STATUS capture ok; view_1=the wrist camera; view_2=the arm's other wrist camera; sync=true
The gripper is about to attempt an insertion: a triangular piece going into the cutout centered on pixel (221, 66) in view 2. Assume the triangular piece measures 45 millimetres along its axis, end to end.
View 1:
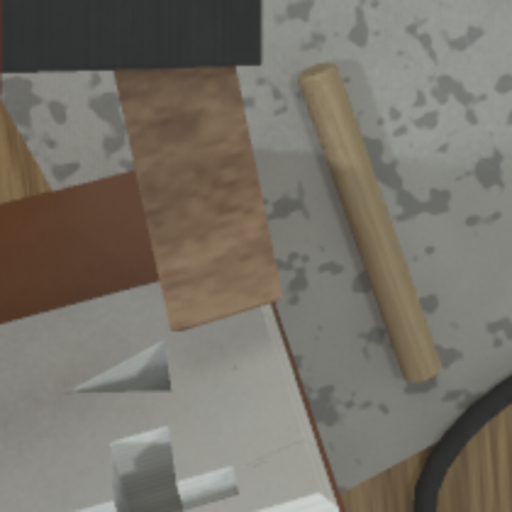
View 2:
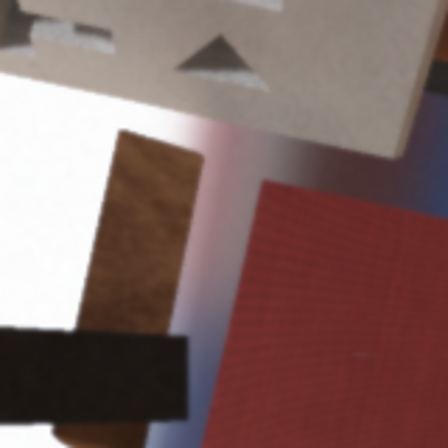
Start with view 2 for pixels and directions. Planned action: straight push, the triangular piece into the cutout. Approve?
No. Swing the triangular piece's back end 3° left, pivoting on its leading end. Roll it 40° clockwise, as seen from its back end. Shift the triangular piece 6.0 mm right and 12.7 mm closer to the camera. Then slide it straight in.
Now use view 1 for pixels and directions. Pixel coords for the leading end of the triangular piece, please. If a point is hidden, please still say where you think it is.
x=219, y=308
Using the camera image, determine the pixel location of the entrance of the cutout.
x=133, y=373
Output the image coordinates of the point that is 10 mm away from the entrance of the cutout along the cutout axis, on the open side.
x=112, y=297
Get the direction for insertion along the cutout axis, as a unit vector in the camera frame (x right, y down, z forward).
[0.20, 0.95, 0.25]
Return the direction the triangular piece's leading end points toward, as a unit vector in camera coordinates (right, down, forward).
[0.17, 0.96, 0.21]
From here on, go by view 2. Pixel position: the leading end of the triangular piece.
x=155, y=147
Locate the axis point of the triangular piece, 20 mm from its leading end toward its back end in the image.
x=127, y=277
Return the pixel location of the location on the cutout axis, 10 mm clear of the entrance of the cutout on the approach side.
x=204, y=131
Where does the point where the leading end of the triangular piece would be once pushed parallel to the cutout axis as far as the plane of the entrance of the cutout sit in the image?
x=169, y=95
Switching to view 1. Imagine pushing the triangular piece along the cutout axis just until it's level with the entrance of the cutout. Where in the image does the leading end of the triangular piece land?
x=236, y=375
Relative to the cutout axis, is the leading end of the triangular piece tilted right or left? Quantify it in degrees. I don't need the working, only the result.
2° left
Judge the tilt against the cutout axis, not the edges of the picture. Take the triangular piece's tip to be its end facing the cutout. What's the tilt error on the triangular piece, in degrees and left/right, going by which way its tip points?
2° left
